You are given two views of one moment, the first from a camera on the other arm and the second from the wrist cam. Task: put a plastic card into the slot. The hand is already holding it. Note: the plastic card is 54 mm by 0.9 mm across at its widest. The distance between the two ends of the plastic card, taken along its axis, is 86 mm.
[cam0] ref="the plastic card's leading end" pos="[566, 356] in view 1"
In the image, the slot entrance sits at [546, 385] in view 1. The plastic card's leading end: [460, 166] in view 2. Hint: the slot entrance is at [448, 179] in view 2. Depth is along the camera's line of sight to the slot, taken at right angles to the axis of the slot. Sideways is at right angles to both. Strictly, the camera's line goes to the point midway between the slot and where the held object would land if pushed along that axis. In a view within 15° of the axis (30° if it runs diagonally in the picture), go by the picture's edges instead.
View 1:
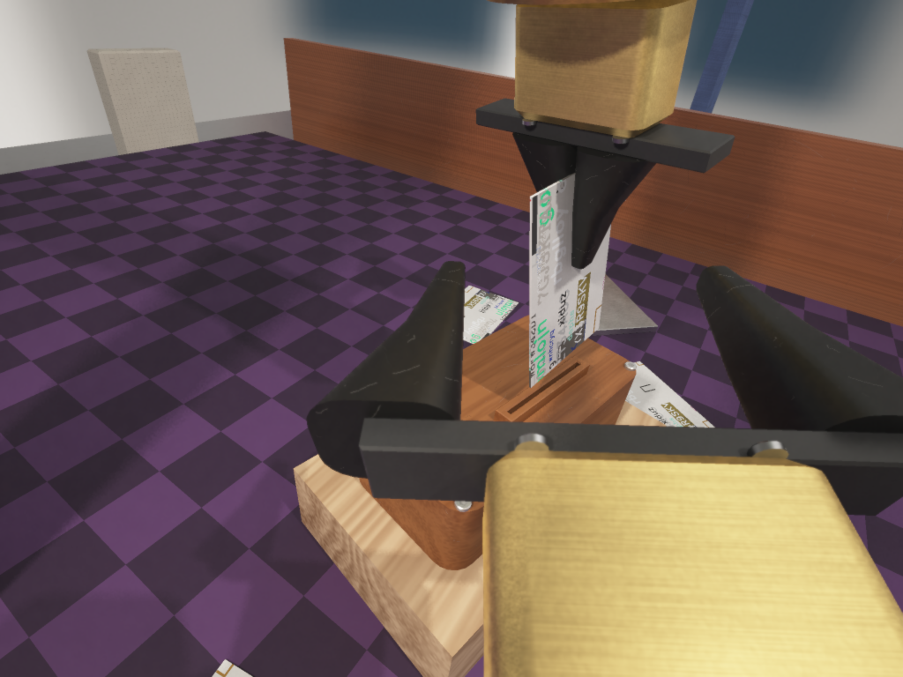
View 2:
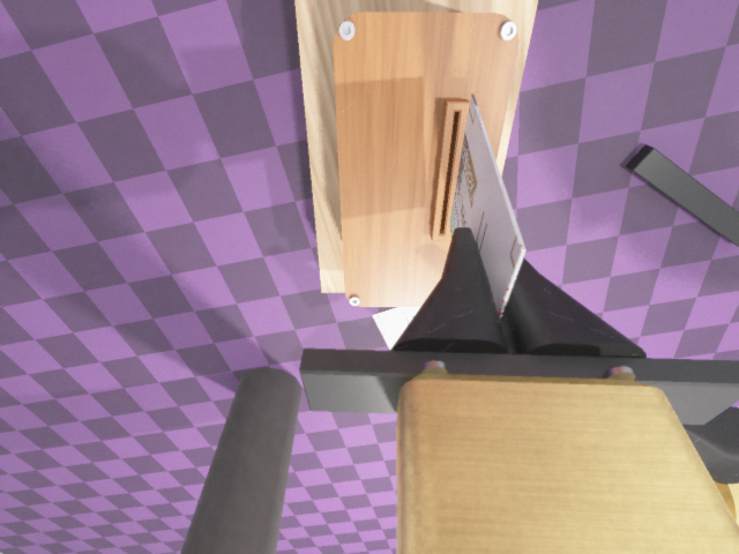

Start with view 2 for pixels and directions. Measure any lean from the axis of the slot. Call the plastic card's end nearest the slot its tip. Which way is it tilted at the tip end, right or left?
right

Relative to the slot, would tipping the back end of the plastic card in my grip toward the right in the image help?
Yes

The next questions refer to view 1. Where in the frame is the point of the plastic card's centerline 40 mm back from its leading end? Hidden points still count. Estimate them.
[571, 282]

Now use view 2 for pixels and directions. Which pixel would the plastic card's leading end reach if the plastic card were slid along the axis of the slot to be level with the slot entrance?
[453, 156]

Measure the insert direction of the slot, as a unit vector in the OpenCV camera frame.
[-0.02, -0.58, 0.81]

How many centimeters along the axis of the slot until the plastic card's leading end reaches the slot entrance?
1.29 cm

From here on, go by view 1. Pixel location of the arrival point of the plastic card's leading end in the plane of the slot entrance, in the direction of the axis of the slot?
[559, 377]

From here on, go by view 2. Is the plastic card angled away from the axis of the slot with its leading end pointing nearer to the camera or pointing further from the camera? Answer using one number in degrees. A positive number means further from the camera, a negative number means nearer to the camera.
-4.4

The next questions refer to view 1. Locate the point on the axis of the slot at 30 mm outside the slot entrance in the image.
[560, 332]

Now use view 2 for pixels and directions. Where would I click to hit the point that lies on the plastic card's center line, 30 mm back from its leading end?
[467, 207]

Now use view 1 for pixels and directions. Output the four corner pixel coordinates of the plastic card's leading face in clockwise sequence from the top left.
[530, 385], [595, 329], [597, 329], [532, 386]

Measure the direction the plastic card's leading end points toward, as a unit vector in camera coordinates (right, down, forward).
[0.10, 0.78, 0.62]

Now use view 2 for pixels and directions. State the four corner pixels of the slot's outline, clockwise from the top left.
[454, 112], [459, 112], [444, 233], [439, 233]

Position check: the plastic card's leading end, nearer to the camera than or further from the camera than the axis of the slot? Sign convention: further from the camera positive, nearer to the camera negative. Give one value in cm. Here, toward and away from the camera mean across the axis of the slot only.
-0.73

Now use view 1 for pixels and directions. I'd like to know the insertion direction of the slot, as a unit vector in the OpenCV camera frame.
[-0.09, 0.81, 0.58]

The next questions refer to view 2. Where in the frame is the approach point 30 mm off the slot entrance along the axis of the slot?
[463, 206]

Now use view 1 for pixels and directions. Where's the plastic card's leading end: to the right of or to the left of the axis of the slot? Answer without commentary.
right
